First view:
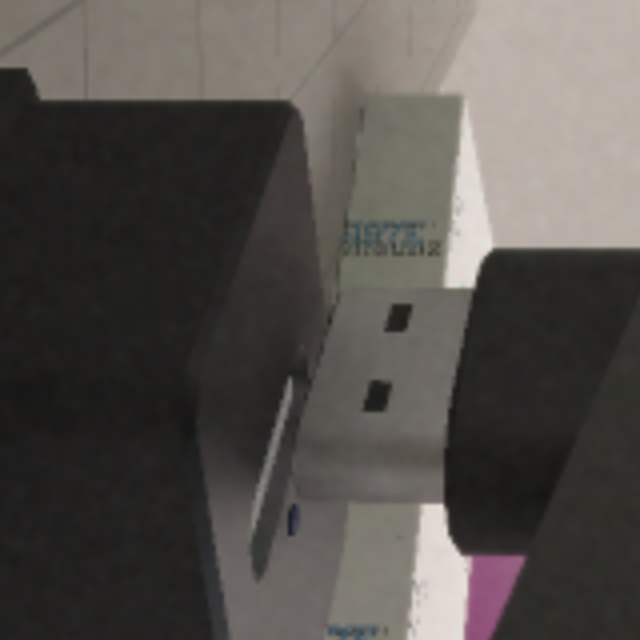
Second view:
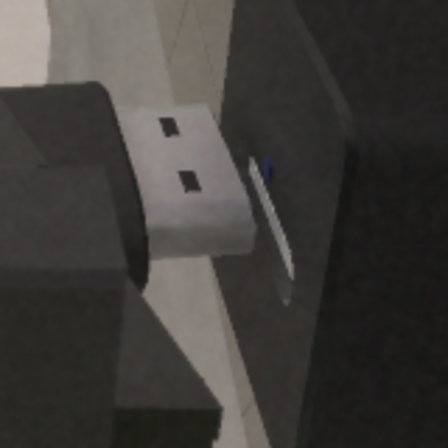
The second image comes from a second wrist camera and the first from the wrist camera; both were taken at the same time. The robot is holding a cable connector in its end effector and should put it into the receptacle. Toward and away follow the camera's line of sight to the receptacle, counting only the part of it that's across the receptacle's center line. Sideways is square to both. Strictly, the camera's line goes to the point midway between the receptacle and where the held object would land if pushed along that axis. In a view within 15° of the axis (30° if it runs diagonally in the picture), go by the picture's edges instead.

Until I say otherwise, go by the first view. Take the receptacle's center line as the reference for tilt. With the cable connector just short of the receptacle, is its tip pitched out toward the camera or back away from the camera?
Back away from the camera
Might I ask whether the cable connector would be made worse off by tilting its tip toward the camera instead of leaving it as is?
No
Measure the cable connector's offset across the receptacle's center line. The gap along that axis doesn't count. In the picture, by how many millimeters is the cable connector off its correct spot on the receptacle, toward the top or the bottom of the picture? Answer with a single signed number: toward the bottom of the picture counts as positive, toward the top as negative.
-4.4 mm
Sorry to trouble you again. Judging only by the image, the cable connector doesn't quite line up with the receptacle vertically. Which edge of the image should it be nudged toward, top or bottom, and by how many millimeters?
Bottom, 4.4 mm
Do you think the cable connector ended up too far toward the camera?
No
